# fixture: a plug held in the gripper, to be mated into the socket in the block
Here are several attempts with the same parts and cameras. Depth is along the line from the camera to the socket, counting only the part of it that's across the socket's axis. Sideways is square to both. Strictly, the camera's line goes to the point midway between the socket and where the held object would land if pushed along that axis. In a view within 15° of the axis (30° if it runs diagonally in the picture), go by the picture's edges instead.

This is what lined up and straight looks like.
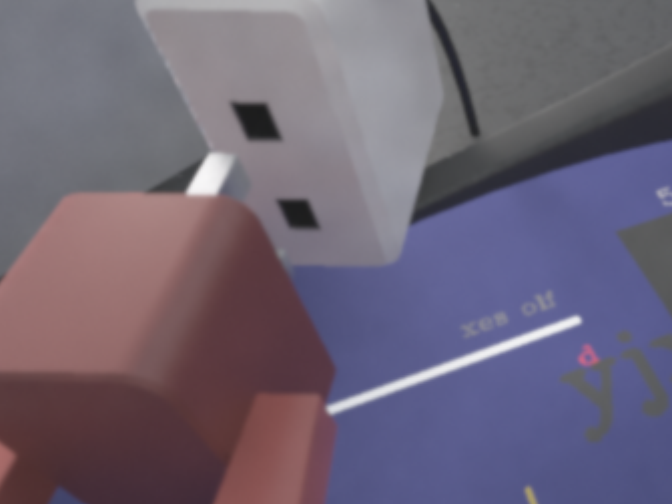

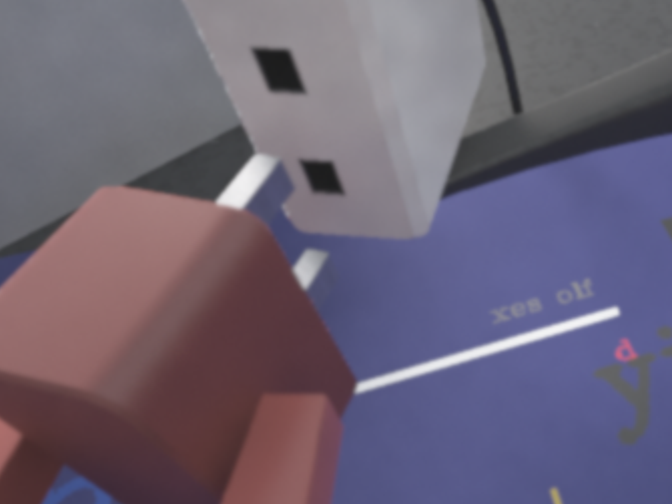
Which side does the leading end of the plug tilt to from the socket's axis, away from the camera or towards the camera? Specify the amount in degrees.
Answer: 5.4° towards
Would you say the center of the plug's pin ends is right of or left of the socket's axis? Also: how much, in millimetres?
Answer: 6.5 mm right
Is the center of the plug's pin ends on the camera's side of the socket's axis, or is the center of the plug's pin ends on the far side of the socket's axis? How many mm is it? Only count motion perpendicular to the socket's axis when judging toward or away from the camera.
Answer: 9.0 mm to the far side
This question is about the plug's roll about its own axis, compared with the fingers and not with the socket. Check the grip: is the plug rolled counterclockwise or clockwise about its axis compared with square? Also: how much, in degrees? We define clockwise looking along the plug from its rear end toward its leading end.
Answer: 2.3° counterclockwise
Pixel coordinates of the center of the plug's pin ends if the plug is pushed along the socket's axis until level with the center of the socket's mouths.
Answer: [323, 178]
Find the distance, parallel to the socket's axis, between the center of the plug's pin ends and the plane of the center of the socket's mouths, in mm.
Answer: 9.1 mm

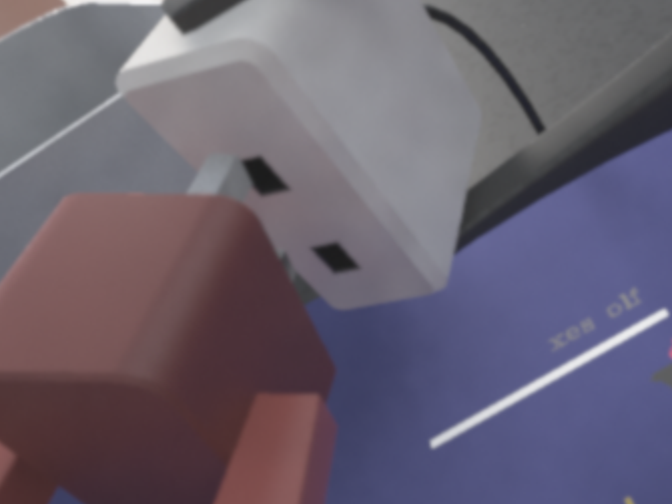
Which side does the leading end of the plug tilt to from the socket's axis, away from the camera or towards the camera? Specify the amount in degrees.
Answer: 0.0°
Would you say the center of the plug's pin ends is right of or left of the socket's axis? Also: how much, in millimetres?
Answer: 6.3 mm left
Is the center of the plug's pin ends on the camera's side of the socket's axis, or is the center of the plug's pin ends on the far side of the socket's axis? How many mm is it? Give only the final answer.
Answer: 4.1 mm to the camera's side
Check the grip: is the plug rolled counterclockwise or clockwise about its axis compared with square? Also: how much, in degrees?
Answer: 0.0°
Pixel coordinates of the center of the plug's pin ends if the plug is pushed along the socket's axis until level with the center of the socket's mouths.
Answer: [269, 192]
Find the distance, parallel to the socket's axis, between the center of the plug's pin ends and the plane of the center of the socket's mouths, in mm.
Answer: 5.3 mm

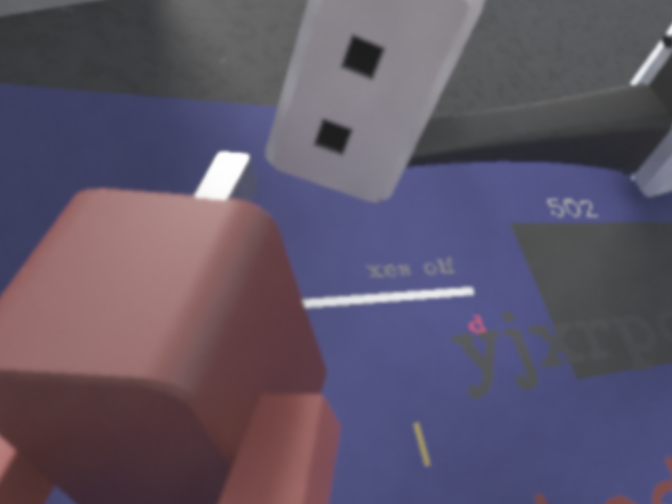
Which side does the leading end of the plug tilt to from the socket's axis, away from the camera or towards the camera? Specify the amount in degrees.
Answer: 0.0°
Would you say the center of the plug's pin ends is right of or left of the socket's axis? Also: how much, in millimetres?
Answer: 5.2 mm left
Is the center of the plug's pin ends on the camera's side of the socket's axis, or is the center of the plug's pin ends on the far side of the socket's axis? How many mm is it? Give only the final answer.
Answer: 3.6 mm to the far side
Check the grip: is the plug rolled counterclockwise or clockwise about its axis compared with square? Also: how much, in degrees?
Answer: 5.7° clockwise
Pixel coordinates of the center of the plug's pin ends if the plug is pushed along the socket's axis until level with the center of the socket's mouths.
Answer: [314, 100]
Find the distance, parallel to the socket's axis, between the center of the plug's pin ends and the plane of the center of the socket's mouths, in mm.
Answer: 29.6 mm

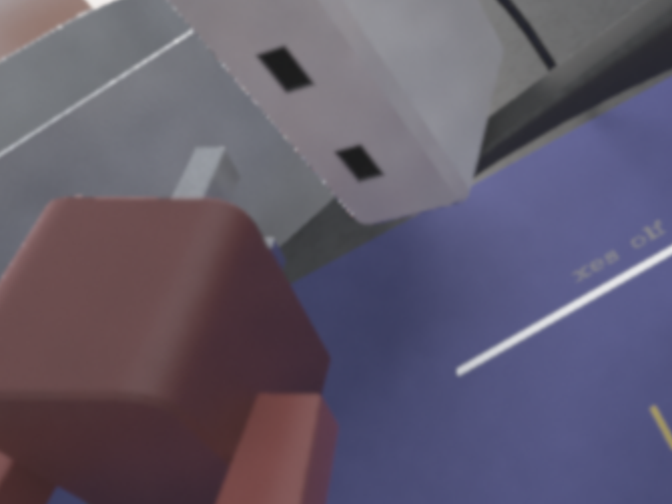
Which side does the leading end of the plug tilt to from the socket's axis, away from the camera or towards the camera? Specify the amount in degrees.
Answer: 3.7° towards
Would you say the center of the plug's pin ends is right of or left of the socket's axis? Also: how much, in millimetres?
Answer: 4.4 mm left
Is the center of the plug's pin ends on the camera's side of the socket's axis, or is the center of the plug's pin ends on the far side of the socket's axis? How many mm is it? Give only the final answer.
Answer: 5.3 mm to the far side
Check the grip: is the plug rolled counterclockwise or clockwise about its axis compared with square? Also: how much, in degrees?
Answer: 1.8° clockwise
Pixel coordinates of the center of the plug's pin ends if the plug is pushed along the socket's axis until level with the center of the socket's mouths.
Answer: [290, 126]
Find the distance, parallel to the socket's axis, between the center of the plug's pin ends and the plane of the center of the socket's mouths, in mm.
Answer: 20.1 mm

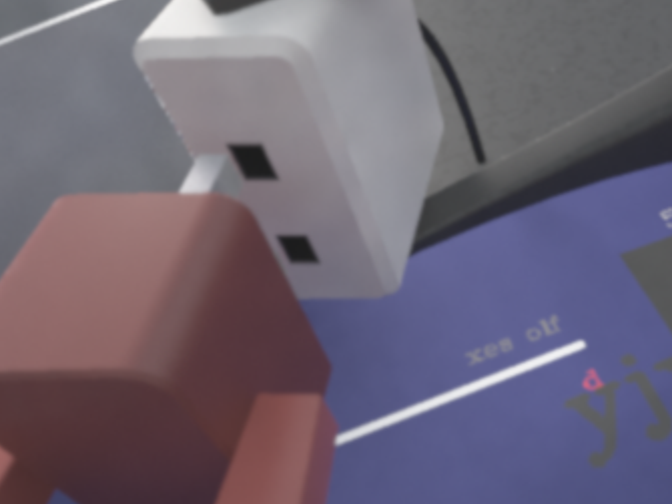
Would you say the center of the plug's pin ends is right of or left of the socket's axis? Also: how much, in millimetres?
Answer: 3.4 mm left
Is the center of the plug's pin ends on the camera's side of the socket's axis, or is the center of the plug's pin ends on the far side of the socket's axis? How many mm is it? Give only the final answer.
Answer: 5.6 mm to the camera's side
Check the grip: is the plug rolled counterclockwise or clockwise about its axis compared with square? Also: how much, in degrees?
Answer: 0.0°
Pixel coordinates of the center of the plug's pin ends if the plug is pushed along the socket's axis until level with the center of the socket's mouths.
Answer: [266, 181]
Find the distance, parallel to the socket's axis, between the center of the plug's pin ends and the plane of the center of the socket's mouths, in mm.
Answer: 8.1 mm

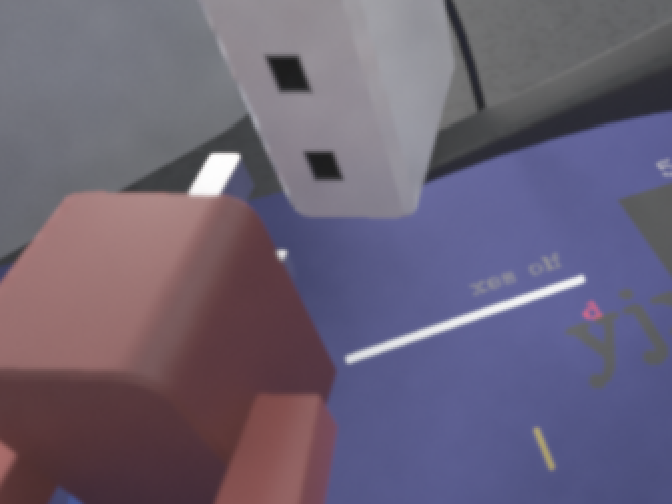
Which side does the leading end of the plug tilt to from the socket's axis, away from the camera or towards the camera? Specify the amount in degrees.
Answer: 0.3° away
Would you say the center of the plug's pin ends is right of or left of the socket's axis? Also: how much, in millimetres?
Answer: 0.5 mm left
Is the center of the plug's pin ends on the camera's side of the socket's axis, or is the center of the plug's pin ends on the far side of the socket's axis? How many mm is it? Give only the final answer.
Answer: 0.0 mm
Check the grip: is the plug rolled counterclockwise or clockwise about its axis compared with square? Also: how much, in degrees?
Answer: 0.0°
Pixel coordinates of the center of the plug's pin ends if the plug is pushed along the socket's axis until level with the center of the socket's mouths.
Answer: [304, 121]
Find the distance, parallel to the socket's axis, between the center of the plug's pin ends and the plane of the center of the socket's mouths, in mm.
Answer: 23.7 mm

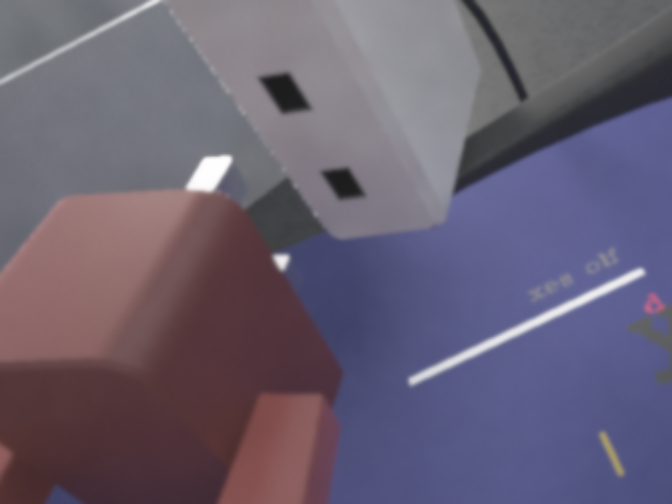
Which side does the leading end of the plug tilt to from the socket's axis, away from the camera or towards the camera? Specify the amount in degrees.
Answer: 1.8° away
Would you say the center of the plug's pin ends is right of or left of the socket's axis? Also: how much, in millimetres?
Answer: 2.8 mm left
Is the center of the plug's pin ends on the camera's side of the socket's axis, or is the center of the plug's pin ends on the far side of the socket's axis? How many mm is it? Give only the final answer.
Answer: 2.4 mm to the far side
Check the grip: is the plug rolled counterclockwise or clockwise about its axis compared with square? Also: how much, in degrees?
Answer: 5.2° counterclockwise
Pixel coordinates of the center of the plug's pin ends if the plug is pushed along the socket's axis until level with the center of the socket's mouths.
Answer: [297, 143]
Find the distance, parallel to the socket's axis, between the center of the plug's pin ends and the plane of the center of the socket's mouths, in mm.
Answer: 19.1 mm
